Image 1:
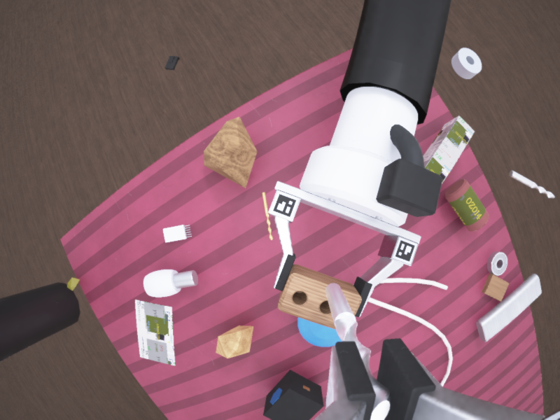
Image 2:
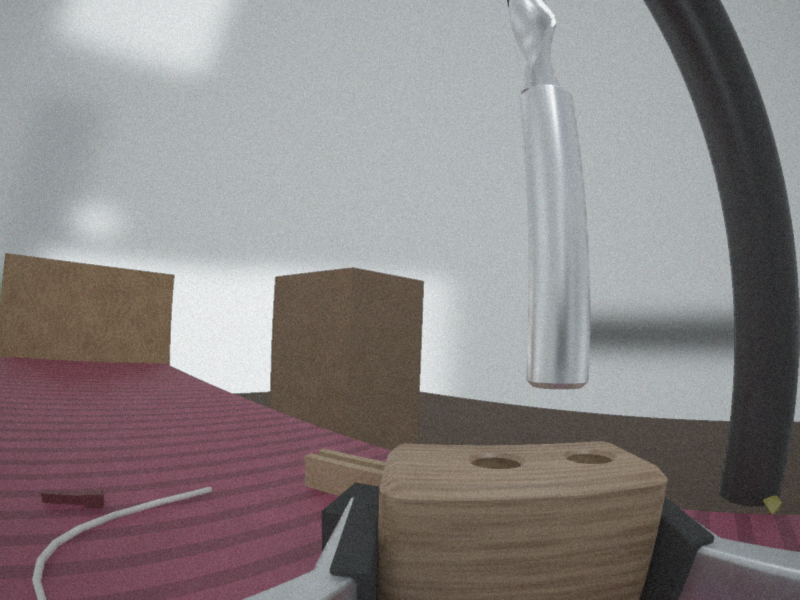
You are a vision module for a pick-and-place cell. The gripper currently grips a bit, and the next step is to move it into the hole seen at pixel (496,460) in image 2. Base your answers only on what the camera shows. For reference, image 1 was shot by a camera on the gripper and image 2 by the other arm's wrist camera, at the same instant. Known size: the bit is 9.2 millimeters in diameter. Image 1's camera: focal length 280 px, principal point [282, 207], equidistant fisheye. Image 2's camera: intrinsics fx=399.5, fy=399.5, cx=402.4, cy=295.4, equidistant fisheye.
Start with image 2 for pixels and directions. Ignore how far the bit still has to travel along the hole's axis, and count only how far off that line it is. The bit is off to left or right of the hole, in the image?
Right
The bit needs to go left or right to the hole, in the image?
Left
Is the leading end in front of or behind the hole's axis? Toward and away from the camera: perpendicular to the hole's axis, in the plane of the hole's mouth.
In front
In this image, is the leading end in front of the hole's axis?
Yes
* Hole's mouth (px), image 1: [327, 307]
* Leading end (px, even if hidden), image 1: [332, 290]
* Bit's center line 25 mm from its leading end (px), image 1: [338, 305]
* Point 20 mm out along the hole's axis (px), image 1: [330, 319]
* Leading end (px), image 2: [557, 386]
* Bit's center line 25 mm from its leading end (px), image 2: [557, 217]
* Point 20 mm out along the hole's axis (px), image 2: [502, 354]
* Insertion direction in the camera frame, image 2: [-0.04, 0.99, -0.11]
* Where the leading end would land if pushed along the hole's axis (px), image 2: [547, 489]
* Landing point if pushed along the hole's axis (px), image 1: [330, 282]
